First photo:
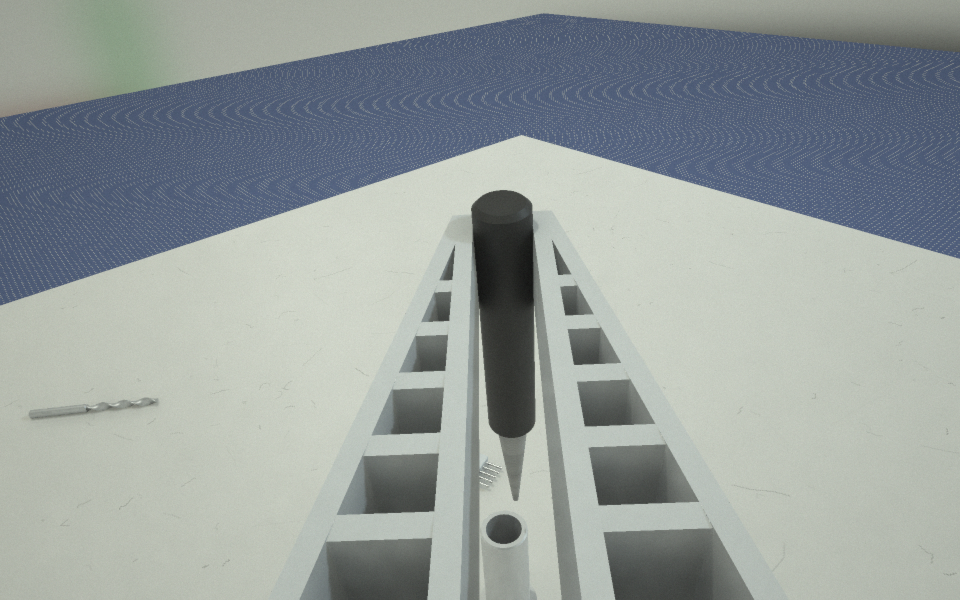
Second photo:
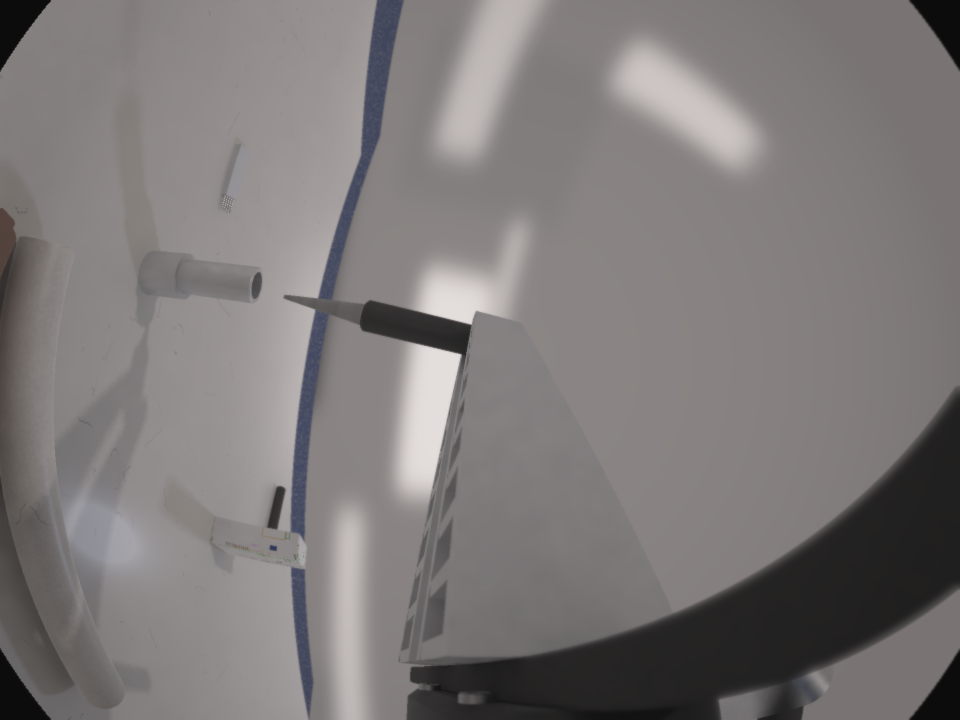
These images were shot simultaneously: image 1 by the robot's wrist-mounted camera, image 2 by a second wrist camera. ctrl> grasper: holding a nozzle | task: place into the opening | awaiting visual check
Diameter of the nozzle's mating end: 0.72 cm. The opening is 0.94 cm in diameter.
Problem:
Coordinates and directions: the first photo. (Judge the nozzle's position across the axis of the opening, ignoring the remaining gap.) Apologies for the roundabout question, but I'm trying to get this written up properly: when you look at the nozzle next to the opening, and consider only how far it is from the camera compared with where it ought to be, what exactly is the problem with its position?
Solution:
It's too far from the camera
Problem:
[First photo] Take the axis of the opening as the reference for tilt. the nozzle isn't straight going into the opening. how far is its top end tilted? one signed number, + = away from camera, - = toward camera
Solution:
-8°
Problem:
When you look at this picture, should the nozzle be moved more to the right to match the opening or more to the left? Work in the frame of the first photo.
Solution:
left
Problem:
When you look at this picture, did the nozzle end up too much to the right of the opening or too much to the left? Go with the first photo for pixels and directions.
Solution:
right
